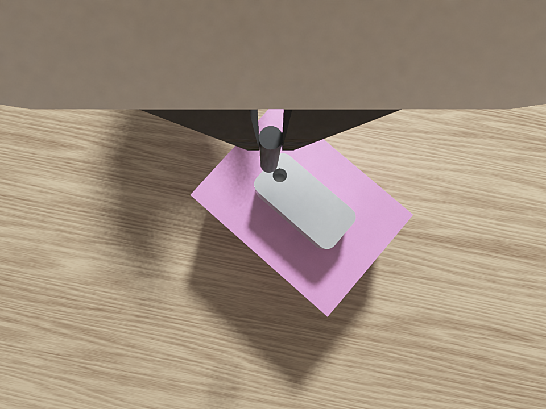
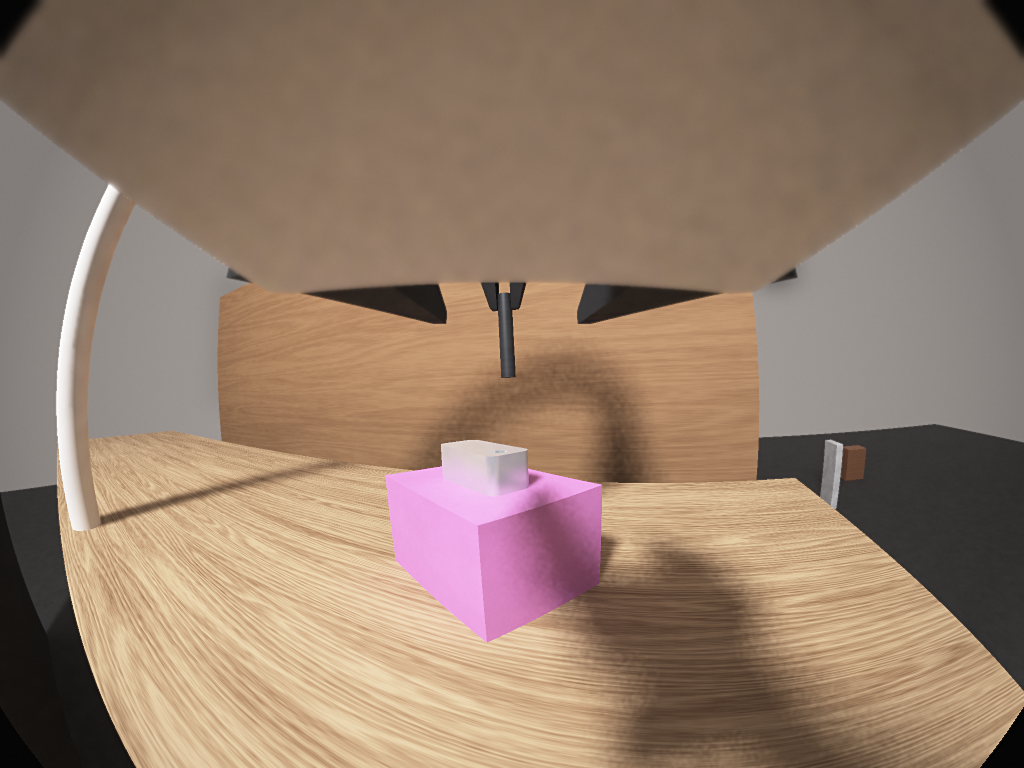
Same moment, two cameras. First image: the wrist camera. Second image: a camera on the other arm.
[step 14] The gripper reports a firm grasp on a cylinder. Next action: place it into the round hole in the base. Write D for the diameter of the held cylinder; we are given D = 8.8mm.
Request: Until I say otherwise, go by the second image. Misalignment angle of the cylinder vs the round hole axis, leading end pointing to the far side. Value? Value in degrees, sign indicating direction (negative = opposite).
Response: -3
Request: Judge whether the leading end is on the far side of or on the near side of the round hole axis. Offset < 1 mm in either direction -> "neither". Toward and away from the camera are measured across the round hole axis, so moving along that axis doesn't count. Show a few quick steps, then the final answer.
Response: Leading end at (508, 377), round hole at (499, 451)
Gap along the axis ≈ 44.3 mm
Pushed straight in, it lands at (511, 450)
Its miss has a component of 0.6 px to the far side
Scale that way ≈ 0.3 px/mm
Offset = 0.6 / 0.3 = 2.0 mm
Answer: far side
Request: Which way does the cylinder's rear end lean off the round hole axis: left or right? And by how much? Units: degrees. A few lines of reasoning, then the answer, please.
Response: Leading end at (508, 377)
50 mm back along its center line: (504, 296)
If it were straight, that would be at (505, 295)
The difference has a component of 0.9 px left
At about 1.63 px/mm, that's 0.9 / 1.63 = 0.6 mm
Its rear end leans asin(0.6 / 50) = 1° that way, so its leading end points right
Answer: 1 degree left
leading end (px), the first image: (268, 164)
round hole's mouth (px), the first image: (279, 175)
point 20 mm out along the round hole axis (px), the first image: (280, 168)
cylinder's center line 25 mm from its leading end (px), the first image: (269, 153)
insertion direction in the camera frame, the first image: [0.00, 0.11, 0.99]
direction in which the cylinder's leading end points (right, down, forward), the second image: [0.05, 1.00, -0.04]
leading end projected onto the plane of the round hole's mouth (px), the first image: (269, 180)
